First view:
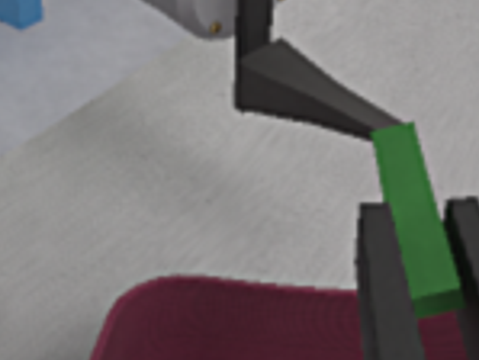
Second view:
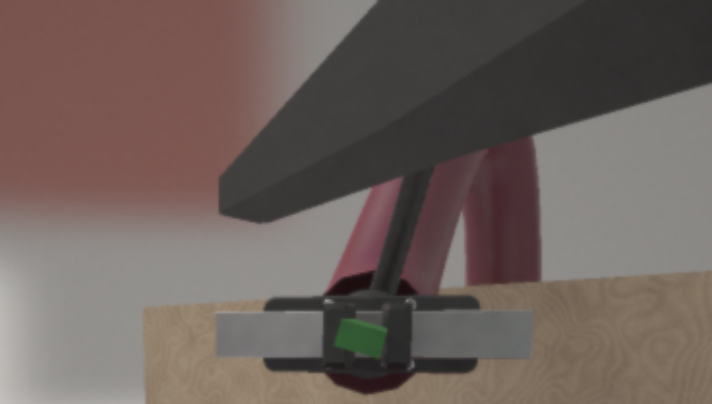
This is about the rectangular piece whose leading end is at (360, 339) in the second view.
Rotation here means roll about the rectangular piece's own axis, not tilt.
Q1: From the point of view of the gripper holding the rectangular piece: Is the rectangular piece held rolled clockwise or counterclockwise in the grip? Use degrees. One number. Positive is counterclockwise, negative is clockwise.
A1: 16.0

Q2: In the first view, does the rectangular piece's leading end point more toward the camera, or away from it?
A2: away

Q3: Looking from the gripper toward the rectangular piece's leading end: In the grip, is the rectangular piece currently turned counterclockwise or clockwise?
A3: counterclockwise

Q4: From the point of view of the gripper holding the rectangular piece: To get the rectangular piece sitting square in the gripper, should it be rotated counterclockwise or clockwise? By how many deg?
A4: clockwise, 16.0 deg
